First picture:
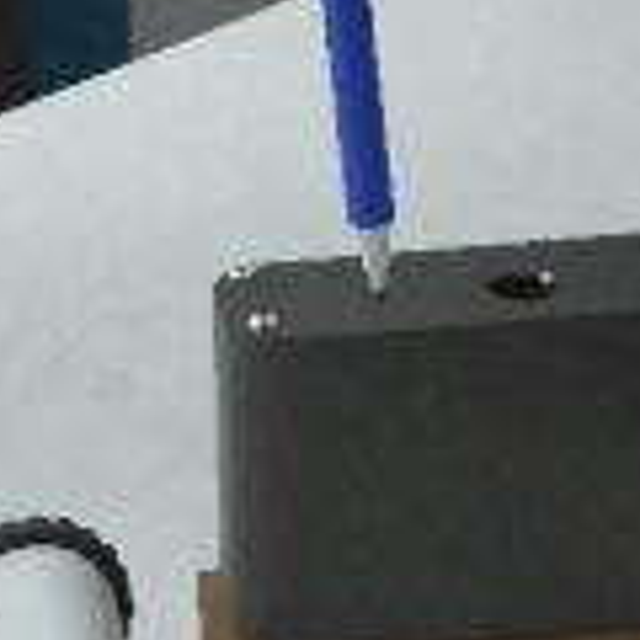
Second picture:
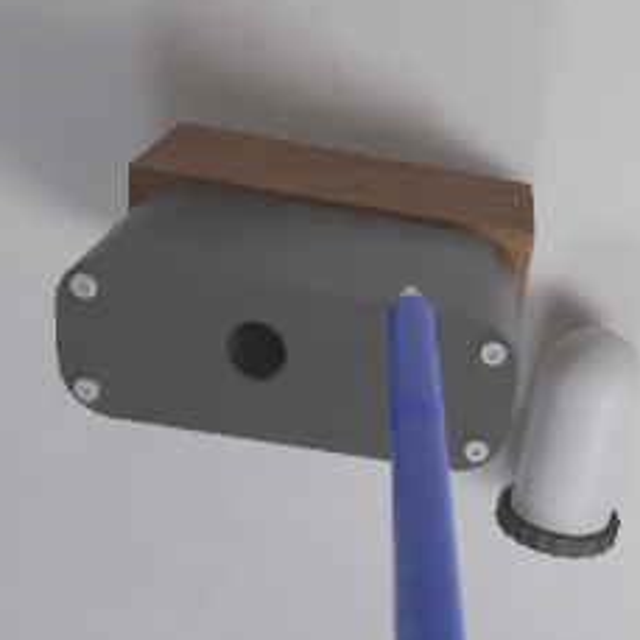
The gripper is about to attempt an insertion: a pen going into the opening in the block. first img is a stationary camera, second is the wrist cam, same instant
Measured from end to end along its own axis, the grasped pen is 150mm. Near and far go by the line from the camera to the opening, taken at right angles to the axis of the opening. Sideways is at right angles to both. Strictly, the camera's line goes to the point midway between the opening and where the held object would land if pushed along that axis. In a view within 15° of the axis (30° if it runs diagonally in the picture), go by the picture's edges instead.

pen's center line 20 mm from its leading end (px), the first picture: x=367, y=186
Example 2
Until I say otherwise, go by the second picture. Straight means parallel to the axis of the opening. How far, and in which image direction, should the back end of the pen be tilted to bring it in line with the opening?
6° to the left
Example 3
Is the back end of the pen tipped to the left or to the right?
right
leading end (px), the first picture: x=381, y=308
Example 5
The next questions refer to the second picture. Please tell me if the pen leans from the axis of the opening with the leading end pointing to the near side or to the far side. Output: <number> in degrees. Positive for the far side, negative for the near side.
0
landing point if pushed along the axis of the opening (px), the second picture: x=412, y=273
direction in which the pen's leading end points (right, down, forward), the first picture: [0.12, 0.92, 0.38]
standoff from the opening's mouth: 0.7 cm
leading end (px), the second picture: x=409, y=284
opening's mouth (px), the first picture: x=523, y=286
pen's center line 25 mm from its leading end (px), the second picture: x=412, y=341
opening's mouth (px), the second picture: x=255, y=351
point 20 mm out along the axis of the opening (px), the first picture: x=525, y=167
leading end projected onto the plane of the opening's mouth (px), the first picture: x=381, y=348
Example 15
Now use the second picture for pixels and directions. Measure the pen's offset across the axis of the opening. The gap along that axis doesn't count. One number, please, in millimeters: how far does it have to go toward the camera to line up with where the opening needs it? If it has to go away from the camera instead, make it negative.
-25 mm
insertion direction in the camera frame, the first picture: [0.02, 0.92, 0.39]
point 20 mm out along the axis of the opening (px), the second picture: x=233, y=393
